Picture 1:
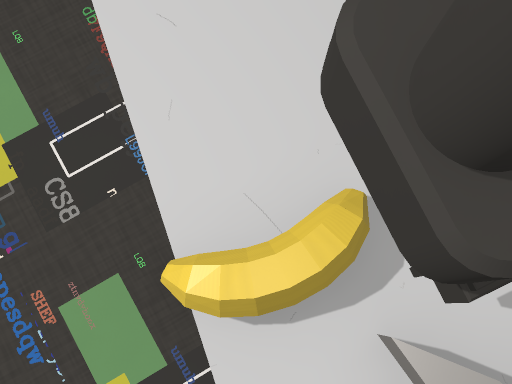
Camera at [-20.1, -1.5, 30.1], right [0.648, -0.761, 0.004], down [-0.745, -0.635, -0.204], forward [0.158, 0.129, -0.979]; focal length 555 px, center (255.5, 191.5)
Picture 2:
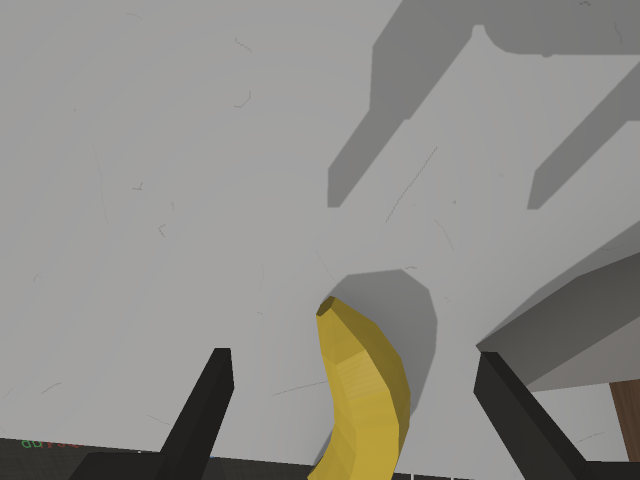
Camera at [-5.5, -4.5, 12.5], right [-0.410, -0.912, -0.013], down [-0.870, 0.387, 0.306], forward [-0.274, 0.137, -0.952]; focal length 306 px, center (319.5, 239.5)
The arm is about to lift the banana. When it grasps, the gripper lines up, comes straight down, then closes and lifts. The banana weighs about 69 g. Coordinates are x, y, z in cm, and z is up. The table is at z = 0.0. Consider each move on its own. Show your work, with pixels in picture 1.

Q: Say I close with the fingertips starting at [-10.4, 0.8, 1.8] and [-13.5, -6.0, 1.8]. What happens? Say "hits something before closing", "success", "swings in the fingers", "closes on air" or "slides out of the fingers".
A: Open fingertips: [339, 137] and [406, 266]
Their height above the table: 1.8 cm
Way in: clear.
The fingers overlap it by 0.2 cm from their tips.
They meet a corner or a slope.
That's too steep for friction to hold.
Answer: slides out of the fingers

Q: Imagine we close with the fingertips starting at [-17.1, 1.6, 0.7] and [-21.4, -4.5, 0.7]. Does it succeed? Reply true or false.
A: Open fingertips: [246, 225] and [282, 367]
Their height above the table: 0.7 cm
Way in: clear.
The fingers overlap it by 2.4 cm from their tips.
Width at the pads: 3.5 cm
Once gripped, the pads press on it head-on.
Weight: about 69 g
Center of mass: [277, 263], 1.4 cm horizontally from the middle of where it's gripped
The pads can hold that.
Answer: true
